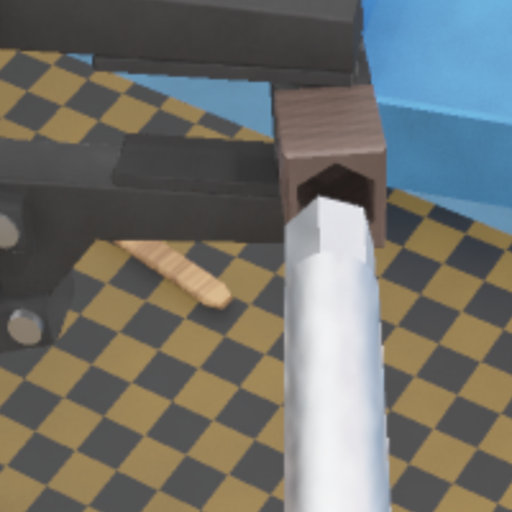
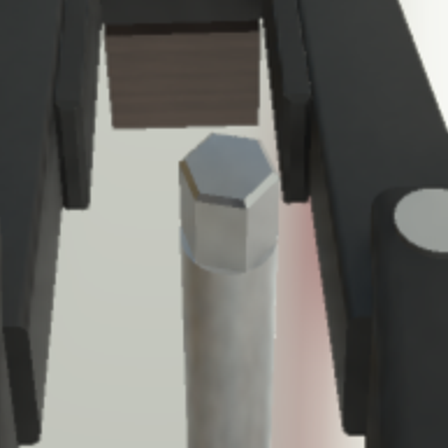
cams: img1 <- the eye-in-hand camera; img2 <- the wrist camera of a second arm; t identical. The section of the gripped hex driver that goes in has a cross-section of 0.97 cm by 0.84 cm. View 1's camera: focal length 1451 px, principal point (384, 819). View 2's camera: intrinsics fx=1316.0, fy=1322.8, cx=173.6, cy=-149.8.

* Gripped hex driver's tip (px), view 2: (228, 165)
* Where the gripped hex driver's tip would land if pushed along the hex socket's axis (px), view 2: (228, 93)
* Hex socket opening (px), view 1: (336, 204)
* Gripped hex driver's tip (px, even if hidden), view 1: (330, 233)
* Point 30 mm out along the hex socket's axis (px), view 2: (190, 260)
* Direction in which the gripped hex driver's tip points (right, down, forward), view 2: [-0.02, -0.80, -0.60]
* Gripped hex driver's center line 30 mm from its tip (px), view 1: (335, 426)
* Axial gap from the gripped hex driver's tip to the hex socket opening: 10.9 mm

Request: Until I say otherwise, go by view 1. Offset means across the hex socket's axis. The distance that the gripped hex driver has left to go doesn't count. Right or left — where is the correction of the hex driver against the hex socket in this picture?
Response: Right

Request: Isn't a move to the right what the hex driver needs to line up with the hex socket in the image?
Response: Yes
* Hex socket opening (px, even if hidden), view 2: (184, 78)

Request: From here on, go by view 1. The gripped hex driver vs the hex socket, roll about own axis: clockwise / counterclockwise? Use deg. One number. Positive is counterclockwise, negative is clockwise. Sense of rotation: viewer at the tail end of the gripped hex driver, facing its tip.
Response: 13

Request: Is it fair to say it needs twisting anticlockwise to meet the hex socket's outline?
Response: No

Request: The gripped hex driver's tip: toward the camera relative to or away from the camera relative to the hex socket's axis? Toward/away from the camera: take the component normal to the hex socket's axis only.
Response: Toward
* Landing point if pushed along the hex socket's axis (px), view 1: (320, 173)
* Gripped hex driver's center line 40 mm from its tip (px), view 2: (228, 401)
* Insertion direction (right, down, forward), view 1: [-0.12, -0.83, 0.54]
